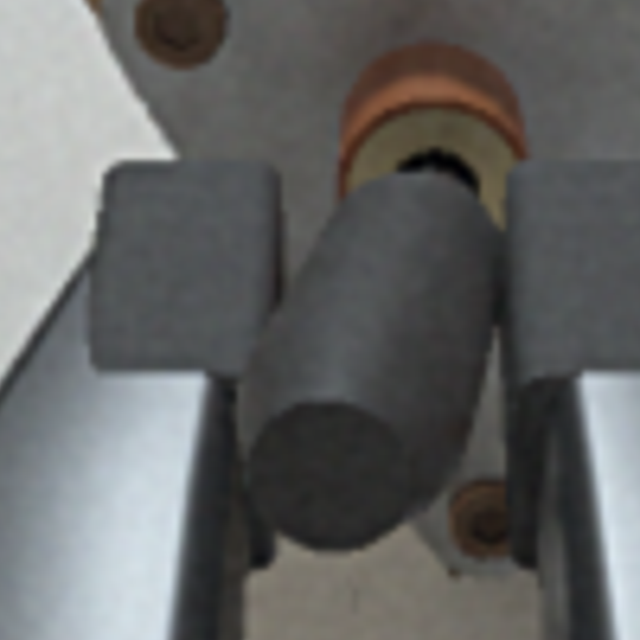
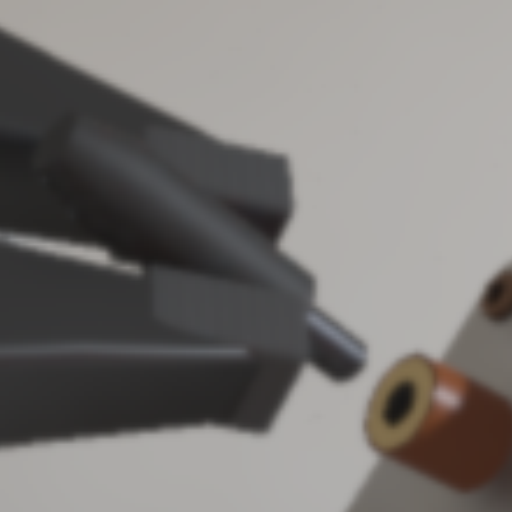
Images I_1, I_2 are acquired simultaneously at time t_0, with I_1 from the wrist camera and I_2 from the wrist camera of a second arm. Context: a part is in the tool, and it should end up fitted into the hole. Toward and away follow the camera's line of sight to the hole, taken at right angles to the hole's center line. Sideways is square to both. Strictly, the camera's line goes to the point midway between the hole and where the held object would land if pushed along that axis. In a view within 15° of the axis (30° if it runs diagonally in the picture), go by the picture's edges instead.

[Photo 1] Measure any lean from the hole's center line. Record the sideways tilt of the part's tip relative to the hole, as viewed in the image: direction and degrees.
Right, 6.3°
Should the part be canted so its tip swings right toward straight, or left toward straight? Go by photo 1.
Left
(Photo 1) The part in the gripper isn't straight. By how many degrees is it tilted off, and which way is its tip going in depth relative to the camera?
6.3°, tip away from the camera
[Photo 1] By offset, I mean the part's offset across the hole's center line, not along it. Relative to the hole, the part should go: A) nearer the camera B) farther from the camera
B
